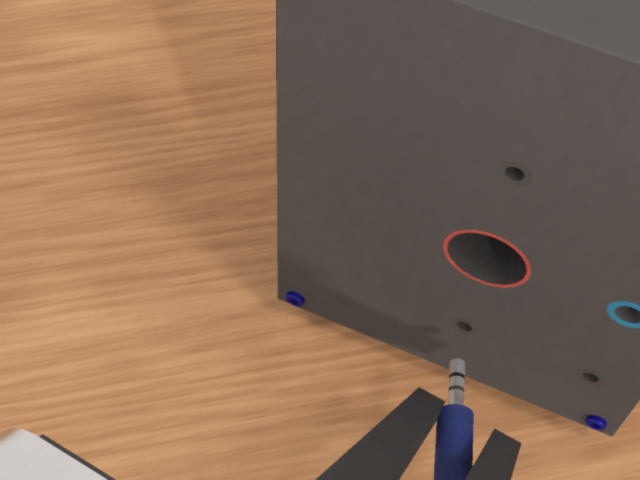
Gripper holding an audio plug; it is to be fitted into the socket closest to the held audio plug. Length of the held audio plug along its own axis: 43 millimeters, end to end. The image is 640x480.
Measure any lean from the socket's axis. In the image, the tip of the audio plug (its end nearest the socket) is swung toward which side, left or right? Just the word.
left
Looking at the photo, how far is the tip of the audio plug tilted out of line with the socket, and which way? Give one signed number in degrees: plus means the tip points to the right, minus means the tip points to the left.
-16°
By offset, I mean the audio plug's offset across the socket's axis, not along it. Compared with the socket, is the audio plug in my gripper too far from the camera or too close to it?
It's too far from the camera.
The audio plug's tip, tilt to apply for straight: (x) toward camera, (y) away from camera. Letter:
x
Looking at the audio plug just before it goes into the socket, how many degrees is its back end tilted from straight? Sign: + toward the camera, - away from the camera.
+9°
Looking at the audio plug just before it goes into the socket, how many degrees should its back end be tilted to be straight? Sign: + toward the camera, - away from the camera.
-9°
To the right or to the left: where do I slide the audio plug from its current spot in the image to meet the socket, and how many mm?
To the left, 1.6 mm
